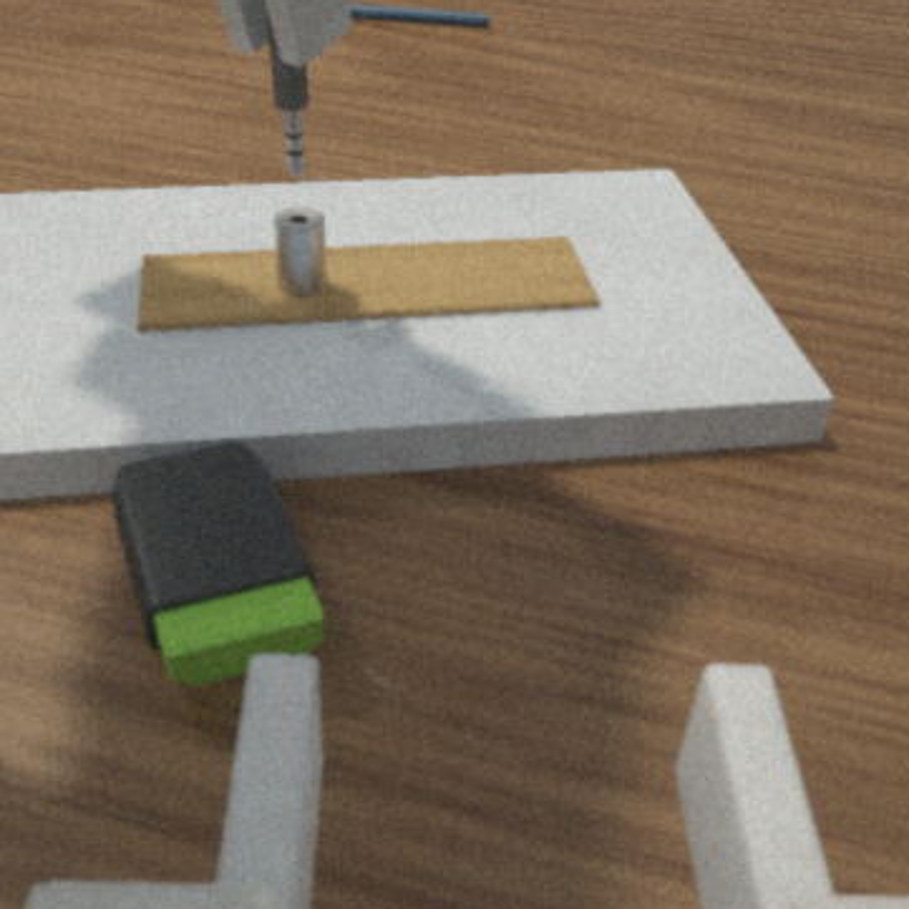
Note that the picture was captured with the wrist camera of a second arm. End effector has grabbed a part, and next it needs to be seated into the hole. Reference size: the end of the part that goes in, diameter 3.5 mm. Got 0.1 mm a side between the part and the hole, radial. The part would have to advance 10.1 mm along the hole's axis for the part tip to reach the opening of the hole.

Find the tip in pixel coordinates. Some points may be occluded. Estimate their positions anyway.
(297, 172)

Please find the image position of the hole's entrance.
(299, 219)

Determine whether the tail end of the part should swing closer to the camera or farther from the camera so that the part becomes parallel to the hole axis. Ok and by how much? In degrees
1° farther

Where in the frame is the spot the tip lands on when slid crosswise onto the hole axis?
(297, 172)

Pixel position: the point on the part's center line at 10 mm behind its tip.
(293, 124)

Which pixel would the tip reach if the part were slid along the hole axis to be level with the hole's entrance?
(299, 219)
